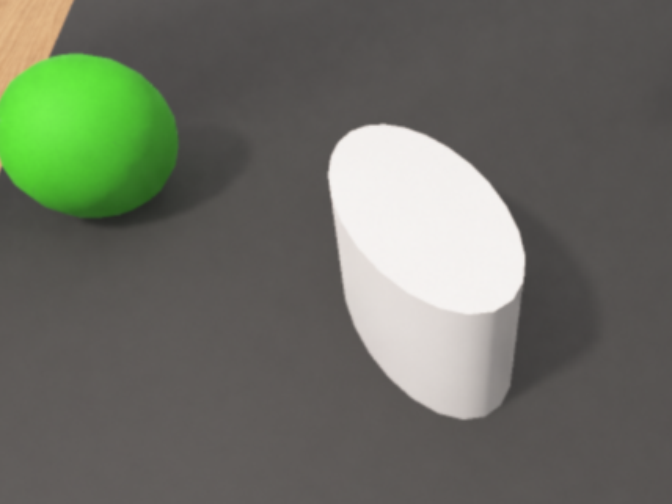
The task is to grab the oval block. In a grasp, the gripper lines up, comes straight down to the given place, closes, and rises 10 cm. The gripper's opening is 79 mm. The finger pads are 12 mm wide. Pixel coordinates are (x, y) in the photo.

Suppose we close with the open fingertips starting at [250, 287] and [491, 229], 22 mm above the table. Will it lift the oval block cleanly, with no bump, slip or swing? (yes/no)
yes
